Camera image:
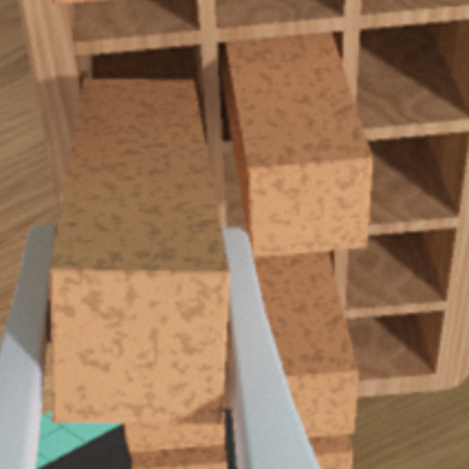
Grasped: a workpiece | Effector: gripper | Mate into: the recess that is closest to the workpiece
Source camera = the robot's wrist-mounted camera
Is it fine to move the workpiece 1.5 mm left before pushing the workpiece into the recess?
No. That move goes the wrong way. Swing the workpiece's tail end 19° away from the camera, pivoting on its leading end. Twist it 7° counterclockwise, as seen from its tail end. Shift the workpiece 1.5 mm right. Then push it straight in.

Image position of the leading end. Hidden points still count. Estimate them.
(137, 130)

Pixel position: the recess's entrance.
(143, 101)

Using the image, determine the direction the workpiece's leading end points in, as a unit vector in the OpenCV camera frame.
[-0.01, -0.36, 0.93]

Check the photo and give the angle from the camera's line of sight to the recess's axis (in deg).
36

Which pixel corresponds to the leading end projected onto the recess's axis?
(145, 132)

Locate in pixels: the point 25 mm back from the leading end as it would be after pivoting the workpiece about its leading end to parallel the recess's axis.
(141, 214)

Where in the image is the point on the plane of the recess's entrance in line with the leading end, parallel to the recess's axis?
(136, 99)
